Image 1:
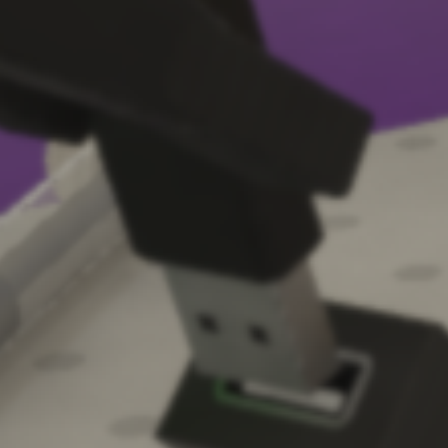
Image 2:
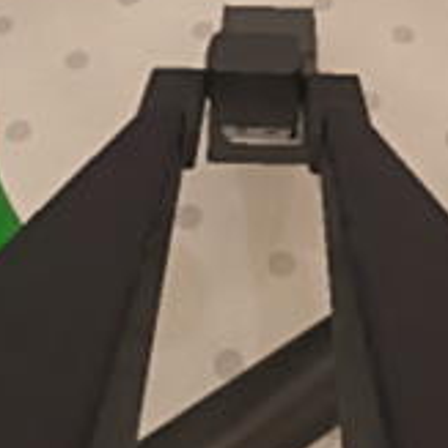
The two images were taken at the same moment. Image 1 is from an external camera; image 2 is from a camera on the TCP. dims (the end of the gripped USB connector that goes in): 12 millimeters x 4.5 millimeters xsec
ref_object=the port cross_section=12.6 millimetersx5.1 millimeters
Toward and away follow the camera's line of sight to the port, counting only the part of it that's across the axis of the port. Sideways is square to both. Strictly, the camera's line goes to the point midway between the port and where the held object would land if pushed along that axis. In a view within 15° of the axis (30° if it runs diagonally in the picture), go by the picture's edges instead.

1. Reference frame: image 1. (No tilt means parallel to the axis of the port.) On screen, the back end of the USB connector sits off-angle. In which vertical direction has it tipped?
Up

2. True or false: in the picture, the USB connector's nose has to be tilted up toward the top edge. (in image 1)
True

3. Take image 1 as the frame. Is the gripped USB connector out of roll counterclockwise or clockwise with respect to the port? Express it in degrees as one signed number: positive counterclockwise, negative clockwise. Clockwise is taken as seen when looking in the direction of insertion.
-1

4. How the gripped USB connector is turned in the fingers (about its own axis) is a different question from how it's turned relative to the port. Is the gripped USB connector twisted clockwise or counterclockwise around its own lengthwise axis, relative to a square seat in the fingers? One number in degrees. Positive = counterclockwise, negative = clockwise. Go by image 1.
-1

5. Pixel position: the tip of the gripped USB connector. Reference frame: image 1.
(269, 369)

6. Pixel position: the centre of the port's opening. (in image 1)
(292, 378)

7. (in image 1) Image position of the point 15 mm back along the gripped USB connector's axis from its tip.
(219, 217)

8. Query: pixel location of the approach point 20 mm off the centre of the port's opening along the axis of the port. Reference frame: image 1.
(159, 269)

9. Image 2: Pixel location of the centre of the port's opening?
(265, 126)

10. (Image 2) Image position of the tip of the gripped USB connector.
(257, 128)

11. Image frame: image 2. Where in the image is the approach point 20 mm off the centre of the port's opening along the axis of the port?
(264, 152)

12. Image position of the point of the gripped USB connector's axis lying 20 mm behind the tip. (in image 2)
(256, 94)

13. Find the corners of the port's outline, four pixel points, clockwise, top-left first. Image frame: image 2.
(233, 112), (298, 114), (297, 140), (232, 139)

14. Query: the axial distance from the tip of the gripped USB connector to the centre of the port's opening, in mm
1 mm

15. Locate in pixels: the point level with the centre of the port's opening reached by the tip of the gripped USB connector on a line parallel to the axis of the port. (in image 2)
(257, 126)

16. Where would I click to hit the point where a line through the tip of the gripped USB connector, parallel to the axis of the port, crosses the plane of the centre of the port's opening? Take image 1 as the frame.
(277, 376)
